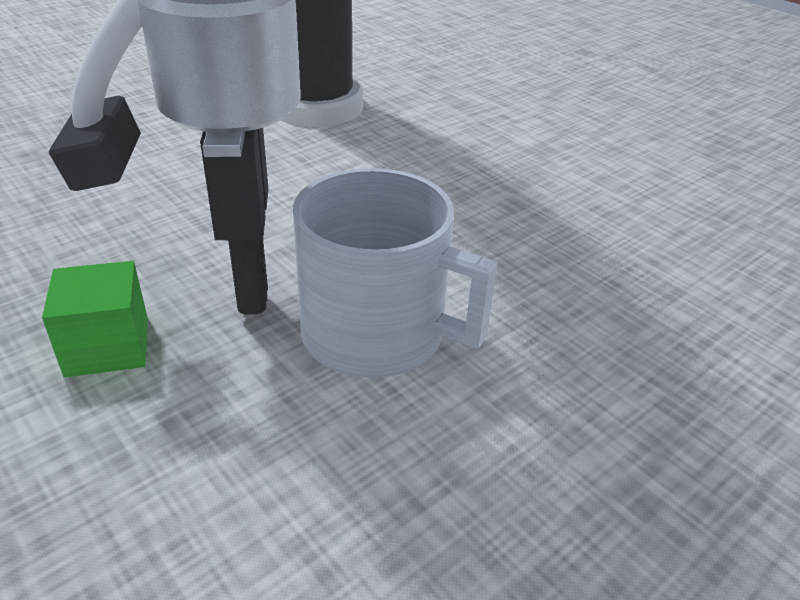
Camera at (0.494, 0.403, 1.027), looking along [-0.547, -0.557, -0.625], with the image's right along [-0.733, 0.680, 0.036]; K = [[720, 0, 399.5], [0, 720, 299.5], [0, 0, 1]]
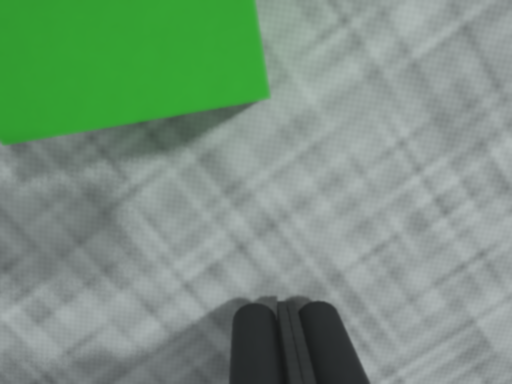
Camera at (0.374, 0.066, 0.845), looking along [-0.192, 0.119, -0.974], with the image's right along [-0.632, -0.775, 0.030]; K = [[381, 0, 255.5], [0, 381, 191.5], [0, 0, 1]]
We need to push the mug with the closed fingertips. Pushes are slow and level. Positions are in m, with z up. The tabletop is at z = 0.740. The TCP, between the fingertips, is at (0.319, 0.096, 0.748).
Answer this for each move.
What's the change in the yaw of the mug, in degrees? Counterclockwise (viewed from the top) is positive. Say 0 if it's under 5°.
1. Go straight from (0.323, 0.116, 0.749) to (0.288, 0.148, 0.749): 0
